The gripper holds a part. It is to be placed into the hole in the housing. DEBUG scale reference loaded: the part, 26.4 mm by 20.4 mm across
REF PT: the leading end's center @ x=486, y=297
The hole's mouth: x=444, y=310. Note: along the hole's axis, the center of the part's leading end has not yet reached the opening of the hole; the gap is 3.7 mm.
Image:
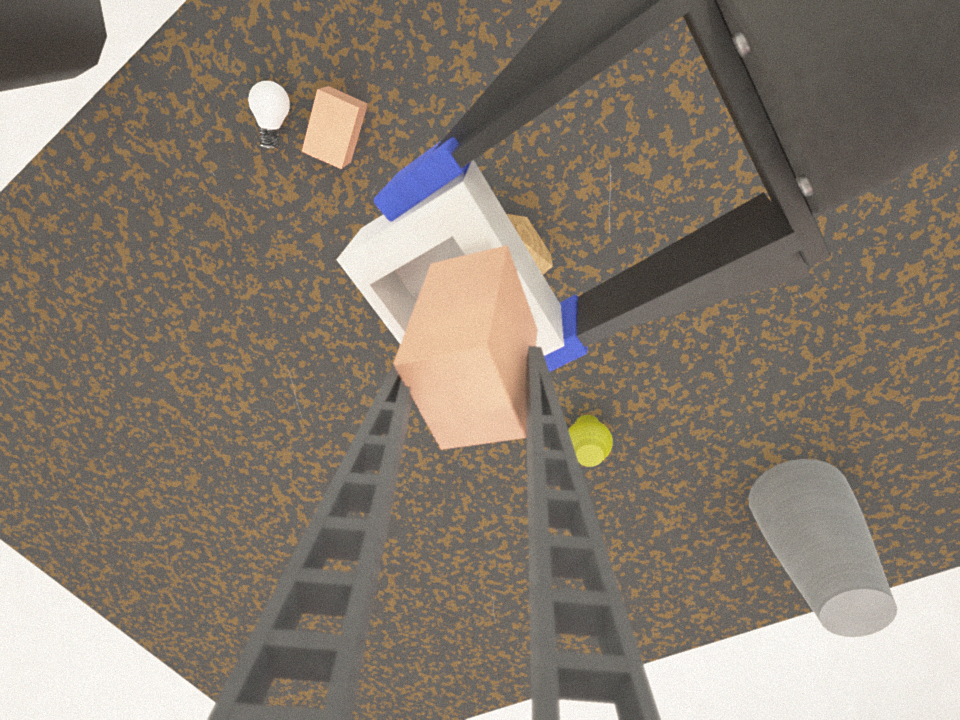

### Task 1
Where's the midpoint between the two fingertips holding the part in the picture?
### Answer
x=474, y=351

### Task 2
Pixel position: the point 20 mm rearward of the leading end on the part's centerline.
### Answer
x=475, y=345

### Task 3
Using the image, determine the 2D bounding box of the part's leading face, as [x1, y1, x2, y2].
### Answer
[431, 244, 537, 343]

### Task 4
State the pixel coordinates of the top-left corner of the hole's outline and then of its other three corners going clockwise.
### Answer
x=369, y=284, x=452, y=235, x=517, y=336, x=437, y=376

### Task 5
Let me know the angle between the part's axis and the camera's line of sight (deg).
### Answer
35

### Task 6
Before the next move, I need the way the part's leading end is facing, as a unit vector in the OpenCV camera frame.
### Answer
[0.13, -0.64, 0.75]

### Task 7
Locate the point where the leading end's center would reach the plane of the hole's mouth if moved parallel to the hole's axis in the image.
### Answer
x=487, y=291

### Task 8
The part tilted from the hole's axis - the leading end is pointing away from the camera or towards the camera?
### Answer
towards

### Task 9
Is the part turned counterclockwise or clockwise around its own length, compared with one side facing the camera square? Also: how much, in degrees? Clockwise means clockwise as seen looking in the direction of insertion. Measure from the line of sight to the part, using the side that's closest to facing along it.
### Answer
30° counterclockwise

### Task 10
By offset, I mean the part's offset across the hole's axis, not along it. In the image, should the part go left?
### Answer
Yes

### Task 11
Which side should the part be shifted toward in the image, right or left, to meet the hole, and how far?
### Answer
Left, 10 mm

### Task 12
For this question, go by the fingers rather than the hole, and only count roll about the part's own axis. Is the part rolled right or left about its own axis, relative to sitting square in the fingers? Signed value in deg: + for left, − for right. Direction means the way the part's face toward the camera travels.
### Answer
24

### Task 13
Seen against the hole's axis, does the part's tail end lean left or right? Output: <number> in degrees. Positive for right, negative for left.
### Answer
-1

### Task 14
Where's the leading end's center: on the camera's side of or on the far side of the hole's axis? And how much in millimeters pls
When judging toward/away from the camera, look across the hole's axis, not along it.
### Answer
9 mm to the camera's side

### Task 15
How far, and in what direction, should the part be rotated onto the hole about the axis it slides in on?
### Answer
13 degrees counterclockwise

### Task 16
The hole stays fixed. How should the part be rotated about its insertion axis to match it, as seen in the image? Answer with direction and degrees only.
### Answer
counterclockwise 13 degrees
